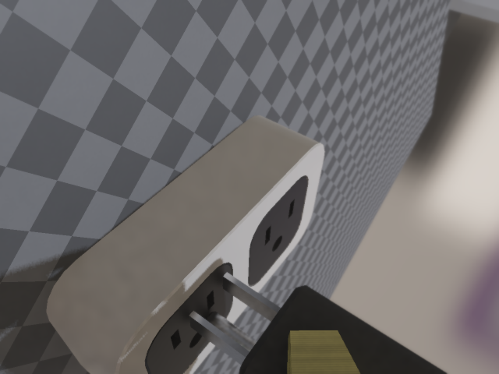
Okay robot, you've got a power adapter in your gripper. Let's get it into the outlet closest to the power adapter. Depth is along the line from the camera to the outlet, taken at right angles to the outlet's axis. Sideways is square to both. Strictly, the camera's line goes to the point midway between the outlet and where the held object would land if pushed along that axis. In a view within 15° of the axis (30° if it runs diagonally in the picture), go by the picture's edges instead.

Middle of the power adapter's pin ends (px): [208, 307]
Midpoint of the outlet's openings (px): [195, 328]
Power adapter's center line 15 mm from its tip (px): [256, 342]
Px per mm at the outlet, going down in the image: 4.2
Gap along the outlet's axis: 0 mm
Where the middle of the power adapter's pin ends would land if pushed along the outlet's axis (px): [207, 307]
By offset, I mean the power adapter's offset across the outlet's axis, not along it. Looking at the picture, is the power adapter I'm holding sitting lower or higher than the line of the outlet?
higher
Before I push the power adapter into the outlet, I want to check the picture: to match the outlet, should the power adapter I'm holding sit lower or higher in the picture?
lower
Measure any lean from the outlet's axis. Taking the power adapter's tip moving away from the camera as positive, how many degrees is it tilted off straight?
-2.0°
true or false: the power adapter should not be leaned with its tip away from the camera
false
